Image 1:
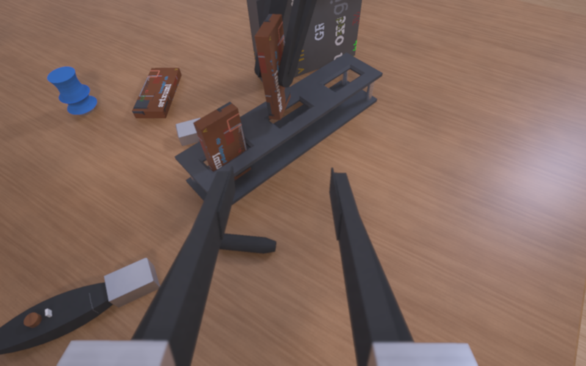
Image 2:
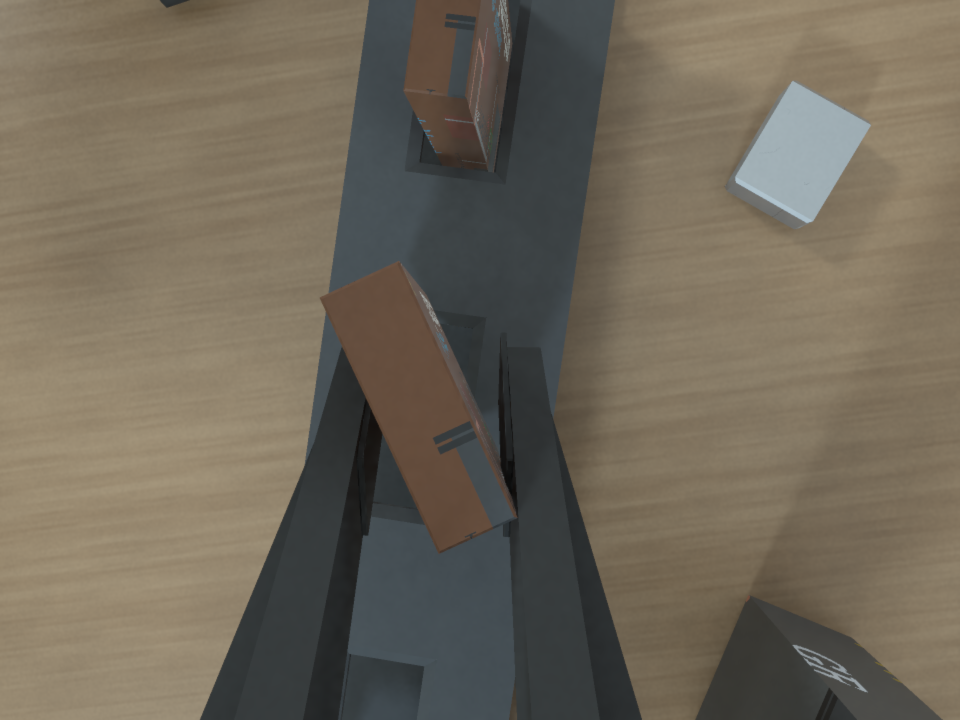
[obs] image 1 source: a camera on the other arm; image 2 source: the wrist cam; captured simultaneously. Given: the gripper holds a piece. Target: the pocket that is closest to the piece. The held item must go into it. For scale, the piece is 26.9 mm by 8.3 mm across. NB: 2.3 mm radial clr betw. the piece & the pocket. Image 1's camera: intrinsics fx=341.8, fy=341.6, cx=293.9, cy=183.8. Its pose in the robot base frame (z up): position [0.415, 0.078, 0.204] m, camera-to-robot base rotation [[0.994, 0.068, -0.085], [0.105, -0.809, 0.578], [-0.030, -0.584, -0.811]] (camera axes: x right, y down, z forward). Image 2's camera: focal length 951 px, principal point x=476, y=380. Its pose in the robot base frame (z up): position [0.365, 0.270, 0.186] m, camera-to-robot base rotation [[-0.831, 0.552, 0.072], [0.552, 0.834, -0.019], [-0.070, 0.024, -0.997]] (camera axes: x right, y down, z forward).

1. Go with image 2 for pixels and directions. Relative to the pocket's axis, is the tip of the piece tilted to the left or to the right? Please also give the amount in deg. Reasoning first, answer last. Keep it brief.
Tip at x=438, y=383
50 mm back along its center line: x=424, y=401
If it were straight, that would be at x=386, y=395
The difference has a component of 36.9 px to the right
At about 9.38 px/mm, that's 36.9 / 9.38 = 3.9 mm
Its rear end leans asin(3.9 / 50) = 4° that way, so its tip points to the left
Answer: left, 4°

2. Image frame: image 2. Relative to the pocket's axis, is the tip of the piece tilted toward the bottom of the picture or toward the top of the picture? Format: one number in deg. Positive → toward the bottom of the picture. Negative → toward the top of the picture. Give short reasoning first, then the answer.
Tip at x=438, y=383
50 mm back along its center line: x=424, y=401
If it were straight, that would be at x=386, y=395
The difference has a component of 5.9 px toward the bottom of the picture
At about 9.44 px/mm, that's 5.9 / 9.44 = 0.6 mm
Its rear end leans asin(0.6 / 50) = 1° that way, so its tip points toward the top of the picture
Answer: -1

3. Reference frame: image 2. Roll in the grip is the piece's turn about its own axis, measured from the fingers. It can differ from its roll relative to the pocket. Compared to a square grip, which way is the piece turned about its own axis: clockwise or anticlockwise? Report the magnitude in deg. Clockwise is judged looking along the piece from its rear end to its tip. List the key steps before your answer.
Across its tip, its midline runs from x=402, y=306 to x=474, y=460
Square in the fingers, that would run from x=439, y=298 to x=437, y=467
So it's rolled about 25° anticlockwise
Answer: anticlockwise, 25°

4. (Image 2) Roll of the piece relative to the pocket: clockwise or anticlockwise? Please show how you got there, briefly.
Across its tip, its midline runs from x=402, y=306 to x=474, y=460
Matched to the pocket, that would run from x=450, y=299 to x=426, y=467
So it's rolled about 33° anticlockwise
Answer: anticlockwise

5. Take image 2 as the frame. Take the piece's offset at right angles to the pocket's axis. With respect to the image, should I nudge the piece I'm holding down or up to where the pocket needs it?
down

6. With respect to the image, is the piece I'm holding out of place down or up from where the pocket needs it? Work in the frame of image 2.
up

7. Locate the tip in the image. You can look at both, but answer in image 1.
x=280, y=107

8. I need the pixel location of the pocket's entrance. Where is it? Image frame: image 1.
x=289, y=112

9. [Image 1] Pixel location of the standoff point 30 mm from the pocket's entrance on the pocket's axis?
x=287, y=78

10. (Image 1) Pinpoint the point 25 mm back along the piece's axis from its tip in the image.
x=276, y=77

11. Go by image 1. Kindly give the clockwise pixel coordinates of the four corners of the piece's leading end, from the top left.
x=280, y=95, x=290, y=96, x=280, y=120, x=269, y=119

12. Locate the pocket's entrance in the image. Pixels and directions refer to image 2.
x=420, y=416

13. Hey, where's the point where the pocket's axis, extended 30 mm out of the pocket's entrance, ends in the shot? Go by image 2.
x=391, y=430

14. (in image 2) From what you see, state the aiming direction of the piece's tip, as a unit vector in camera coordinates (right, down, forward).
[-0.01, -0.04, 1.00]

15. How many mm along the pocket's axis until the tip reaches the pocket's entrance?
6.2 mm

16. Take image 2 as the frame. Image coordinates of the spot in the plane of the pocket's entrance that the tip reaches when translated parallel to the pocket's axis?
x=442, y=382

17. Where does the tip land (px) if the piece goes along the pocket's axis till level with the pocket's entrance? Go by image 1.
x=280, y=114

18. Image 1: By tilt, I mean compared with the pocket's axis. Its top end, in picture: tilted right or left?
left

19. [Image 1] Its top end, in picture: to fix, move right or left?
right
